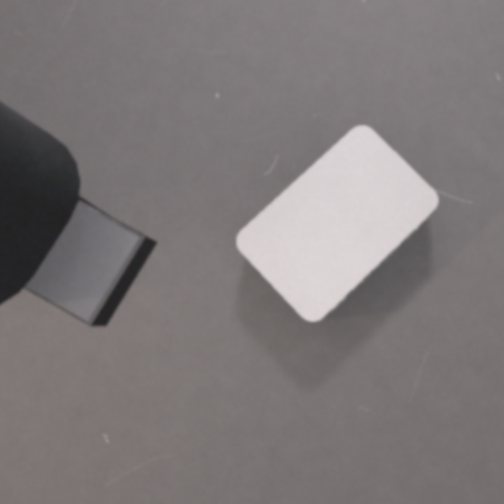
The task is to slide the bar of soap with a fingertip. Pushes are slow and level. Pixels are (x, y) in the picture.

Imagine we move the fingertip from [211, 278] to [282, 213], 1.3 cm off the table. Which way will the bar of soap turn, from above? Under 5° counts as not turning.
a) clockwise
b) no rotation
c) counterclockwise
a
